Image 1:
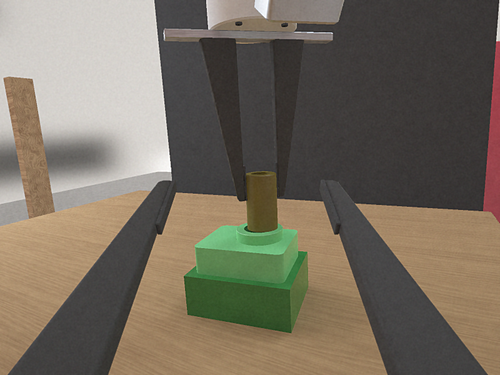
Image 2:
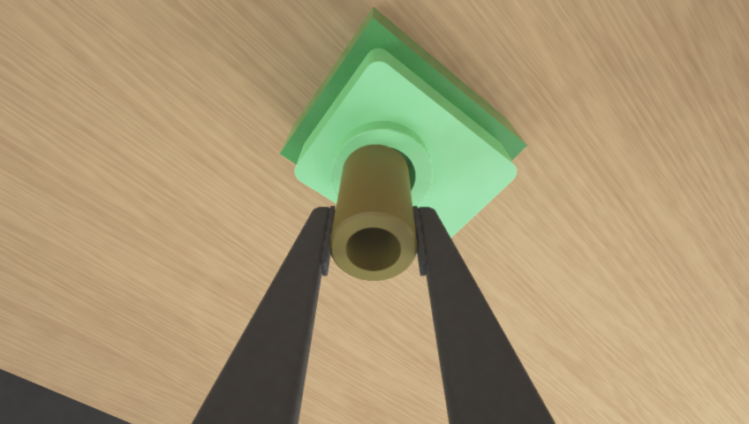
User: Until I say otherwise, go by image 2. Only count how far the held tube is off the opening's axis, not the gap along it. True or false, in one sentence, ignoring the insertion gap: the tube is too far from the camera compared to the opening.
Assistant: False, it is not too far from the camera.
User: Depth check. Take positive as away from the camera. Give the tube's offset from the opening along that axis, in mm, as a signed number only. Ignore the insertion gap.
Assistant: -1.3
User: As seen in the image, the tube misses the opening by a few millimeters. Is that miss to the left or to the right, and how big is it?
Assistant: To the left, 2.6 mm
